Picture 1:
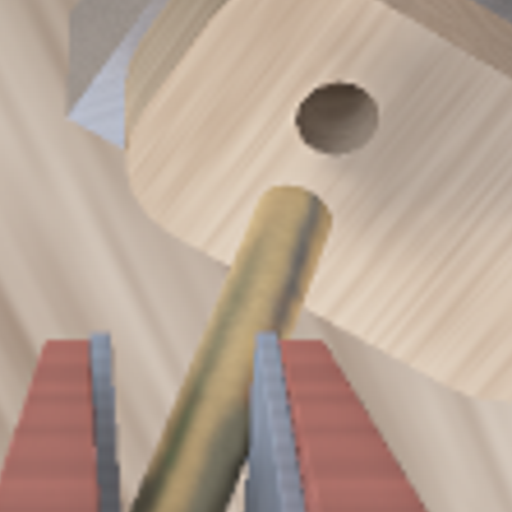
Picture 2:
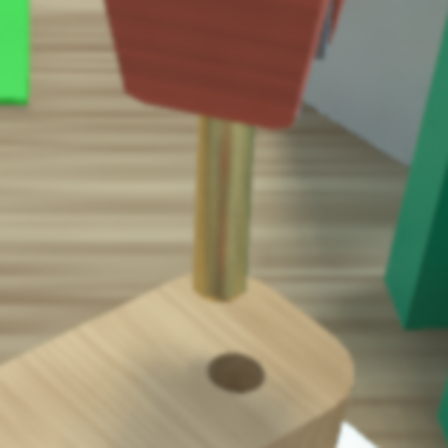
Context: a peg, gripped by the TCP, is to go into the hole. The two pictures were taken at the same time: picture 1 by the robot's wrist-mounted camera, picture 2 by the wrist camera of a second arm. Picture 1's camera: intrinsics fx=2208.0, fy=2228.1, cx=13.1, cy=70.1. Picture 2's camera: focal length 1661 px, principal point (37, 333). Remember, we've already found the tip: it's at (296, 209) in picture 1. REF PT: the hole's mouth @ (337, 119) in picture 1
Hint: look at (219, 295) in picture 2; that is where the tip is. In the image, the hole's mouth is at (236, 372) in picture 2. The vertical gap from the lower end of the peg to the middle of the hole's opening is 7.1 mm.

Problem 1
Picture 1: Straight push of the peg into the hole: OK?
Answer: No. Swing the peg's tail end 20 deg to the right and 6 deg toward the viewer, pivoting on its tip. Move the peg 4.2 mm to the right and 3.0 mm toward the viewer. Then guide it straight in.

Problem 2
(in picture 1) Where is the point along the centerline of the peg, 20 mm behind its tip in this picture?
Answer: (225, 391)

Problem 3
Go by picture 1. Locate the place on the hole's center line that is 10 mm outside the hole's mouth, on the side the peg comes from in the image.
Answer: (350, 186)

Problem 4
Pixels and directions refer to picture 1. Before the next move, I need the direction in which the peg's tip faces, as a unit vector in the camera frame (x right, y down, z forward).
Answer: [0.34, -0.58, 0.74]

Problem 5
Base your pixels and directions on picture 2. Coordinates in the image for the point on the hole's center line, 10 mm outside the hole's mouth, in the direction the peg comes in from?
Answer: (247, 304)

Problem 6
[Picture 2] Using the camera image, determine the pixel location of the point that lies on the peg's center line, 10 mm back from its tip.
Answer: (222, 208)

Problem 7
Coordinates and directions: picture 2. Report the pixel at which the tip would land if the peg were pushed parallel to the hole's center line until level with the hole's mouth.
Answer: (211, 343)

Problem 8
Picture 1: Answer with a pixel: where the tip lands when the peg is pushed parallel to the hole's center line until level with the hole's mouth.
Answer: (289, 161)
